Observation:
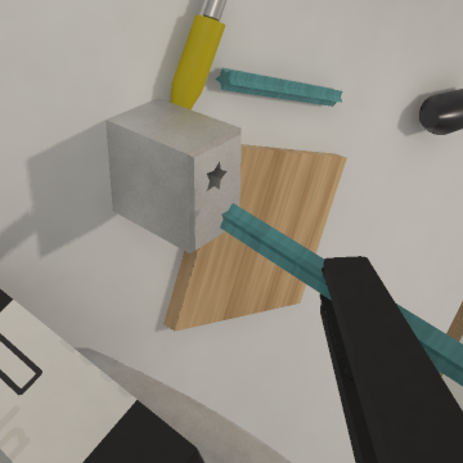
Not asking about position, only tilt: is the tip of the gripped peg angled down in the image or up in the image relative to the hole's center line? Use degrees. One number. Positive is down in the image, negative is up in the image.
-6.2

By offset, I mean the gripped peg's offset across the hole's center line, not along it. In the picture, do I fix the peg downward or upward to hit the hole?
Fix it upward in the picture.

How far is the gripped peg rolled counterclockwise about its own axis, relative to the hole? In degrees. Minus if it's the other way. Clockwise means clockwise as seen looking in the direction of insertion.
1.7

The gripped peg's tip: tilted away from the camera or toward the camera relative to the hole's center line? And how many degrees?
4.1° toward

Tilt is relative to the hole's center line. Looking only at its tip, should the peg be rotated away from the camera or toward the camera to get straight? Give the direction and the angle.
Away from the camera, 4.1°

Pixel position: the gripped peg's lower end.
(227, 215)

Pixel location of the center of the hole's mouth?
(215, 177)

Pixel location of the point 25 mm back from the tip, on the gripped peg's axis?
(306, 265)

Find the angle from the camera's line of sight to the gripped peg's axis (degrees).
61.7

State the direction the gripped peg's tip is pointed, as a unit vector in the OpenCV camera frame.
[-0.68, -0.42, 0.60]

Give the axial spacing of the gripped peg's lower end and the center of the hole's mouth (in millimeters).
7.3

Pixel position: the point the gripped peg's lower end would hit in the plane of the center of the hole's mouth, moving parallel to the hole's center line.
(207, 205)
